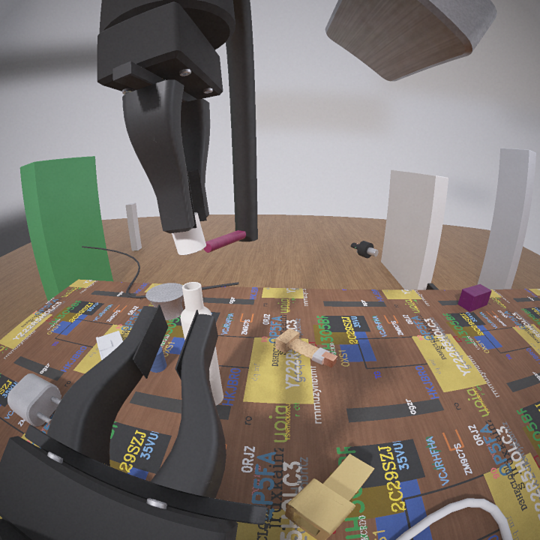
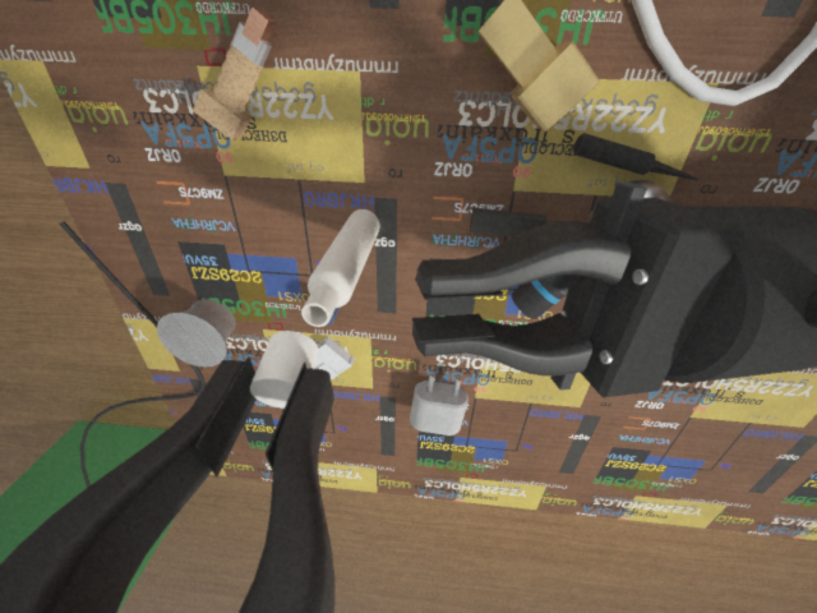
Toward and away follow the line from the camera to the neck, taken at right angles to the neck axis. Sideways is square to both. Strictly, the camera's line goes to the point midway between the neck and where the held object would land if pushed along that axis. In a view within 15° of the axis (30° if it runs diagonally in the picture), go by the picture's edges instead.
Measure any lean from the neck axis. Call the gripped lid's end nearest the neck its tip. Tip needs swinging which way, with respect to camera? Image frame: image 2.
Away from the camera.

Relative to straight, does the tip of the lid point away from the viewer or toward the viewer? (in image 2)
toward

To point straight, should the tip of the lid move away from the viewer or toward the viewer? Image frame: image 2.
away

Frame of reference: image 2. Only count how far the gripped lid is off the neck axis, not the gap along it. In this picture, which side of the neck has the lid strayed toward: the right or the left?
It has strayed toward the left.

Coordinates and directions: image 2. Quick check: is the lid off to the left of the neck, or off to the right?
It's off to the left.

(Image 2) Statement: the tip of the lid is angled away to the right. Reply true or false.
false

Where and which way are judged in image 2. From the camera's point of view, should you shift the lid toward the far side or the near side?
The far side

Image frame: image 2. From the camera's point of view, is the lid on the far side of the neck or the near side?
The near side
